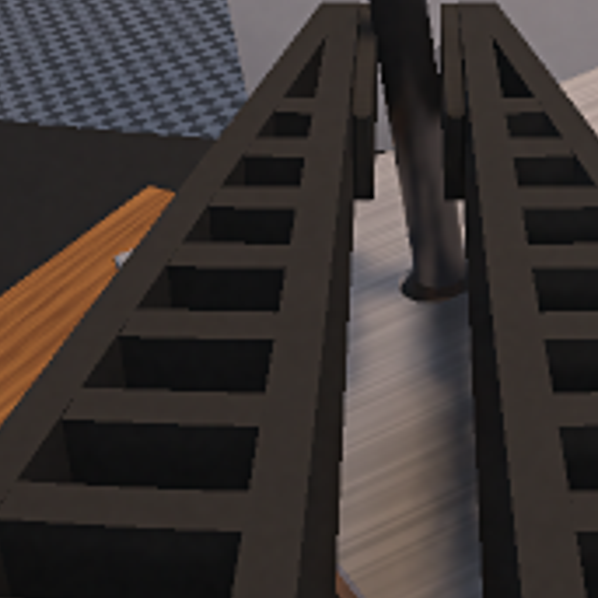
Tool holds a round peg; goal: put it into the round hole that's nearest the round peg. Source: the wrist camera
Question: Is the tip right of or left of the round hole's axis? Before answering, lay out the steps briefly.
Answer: Tip at (441, 272), round hole at (435, 280)
Gap along the axis ≈ 1.0 mm
Pushed straight in, it lands at (442, 280)
Its miss has a component of 7.1 px right
Scale that way ≈ 9.73 px/mm
Offset = 7.1 / 9.73 = 0.7 mm
Answer: right

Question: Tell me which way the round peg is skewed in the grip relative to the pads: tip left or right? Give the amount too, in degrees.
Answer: right, 8°

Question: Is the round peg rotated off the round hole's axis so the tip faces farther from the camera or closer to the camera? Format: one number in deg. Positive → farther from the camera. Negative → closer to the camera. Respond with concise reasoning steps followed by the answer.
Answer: If it were straight, the round peg would be seen about 56° from end-on
It's seen about 56° from end-on
Its tail end leans 56 - 56 = 0°
Answer: 0
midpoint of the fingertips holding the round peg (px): (408, 42)
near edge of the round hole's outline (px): (438, 300)
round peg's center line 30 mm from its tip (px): (398, 8)
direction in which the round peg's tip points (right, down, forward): [0.14, 0.92, 0.36]
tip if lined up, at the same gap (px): (434, 272)
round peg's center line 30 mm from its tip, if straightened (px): (398, 8)
